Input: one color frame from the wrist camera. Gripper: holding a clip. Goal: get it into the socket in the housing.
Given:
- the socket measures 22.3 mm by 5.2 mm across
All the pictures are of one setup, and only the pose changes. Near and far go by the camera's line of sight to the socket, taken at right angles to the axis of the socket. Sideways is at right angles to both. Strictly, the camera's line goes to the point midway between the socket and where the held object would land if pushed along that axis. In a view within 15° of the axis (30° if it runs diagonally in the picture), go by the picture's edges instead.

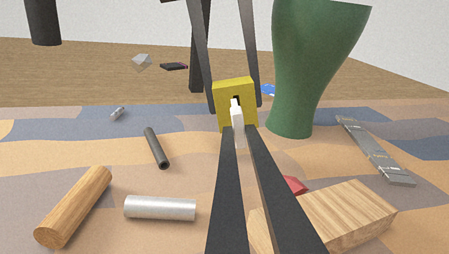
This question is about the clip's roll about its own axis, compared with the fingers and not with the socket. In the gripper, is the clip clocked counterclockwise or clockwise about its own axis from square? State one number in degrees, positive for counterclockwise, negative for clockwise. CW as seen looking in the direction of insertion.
4
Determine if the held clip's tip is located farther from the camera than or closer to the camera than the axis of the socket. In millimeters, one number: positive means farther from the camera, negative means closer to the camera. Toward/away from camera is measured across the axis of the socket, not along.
-3
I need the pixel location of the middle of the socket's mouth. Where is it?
[237, 107]
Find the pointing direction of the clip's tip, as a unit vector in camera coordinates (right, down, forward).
[-0.02, -0.37, 0.93]

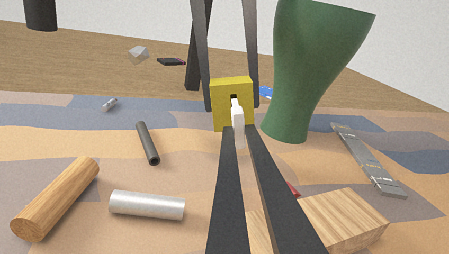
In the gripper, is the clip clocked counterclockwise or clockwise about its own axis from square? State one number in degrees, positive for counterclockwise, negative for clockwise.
0
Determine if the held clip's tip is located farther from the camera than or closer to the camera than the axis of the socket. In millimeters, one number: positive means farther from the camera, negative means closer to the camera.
0
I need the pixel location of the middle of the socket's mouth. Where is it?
[234, 107]
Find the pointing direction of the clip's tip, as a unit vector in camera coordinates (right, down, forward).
[-0.02, -0.37, 0.93]

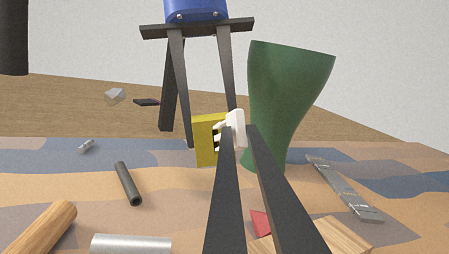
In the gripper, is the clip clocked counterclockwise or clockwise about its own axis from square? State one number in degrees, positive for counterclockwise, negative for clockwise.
1
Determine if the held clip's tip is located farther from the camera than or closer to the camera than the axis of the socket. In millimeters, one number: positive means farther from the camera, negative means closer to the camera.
-7
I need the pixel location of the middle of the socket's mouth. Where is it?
[216, 142]
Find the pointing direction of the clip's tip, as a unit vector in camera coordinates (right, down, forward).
[-0.39, 0.19, 0.90]

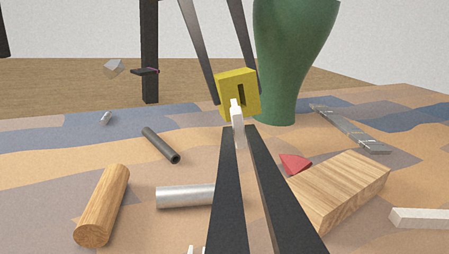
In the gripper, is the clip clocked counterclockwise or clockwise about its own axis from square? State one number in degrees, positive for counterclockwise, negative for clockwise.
5
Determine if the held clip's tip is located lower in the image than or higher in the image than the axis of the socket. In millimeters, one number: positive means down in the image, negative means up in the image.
5
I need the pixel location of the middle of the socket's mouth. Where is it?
[242, 96]
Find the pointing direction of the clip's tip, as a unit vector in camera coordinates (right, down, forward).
[-0.02, -0.37, 0.93]

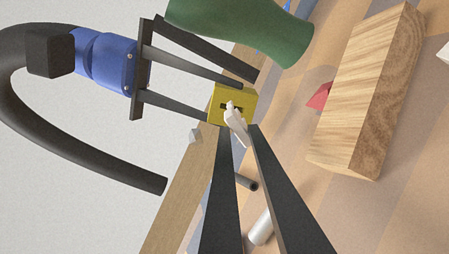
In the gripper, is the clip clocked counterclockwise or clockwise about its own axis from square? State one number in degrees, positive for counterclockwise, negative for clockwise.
31
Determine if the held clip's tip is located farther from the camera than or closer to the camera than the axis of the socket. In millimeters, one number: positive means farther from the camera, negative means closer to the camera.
-6
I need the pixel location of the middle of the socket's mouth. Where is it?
[232, 108]
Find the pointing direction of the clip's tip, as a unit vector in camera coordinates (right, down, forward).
[-0.01, -0.35, 0.94]

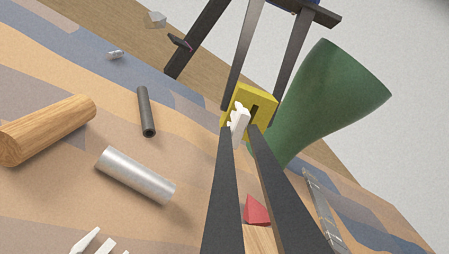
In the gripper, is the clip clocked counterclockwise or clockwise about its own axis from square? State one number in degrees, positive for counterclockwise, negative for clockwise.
-25
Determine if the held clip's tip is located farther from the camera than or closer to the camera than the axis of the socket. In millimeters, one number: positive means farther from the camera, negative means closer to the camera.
-9
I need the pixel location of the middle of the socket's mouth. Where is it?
[250, 117]
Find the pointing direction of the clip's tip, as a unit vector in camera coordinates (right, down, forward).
[-0.04, -0.32, 0.95]

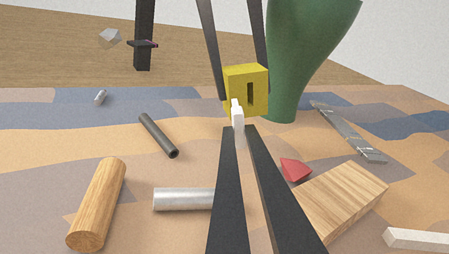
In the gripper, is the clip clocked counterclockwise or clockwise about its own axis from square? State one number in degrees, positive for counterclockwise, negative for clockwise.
0
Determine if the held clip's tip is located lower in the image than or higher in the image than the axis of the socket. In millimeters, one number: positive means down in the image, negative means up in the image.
6
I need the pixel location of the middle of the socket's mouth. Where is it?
[250, 95]
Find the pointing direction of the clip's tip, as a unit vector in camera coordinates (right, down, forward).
[-0.02, -0.37, 0.93]

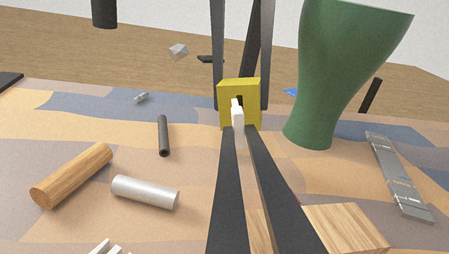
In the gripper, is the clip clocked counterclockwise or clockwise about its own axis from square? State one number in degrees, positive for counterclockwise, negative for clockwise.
0
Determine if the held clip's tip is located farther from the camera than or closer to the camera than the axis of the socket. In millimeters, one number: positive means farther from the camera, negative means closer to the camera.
0
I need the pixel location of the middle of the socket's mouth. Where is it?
[240, 108]
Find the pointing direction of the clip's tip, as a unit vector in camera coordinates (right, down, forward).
[-0.02, -0.37, 0.93]
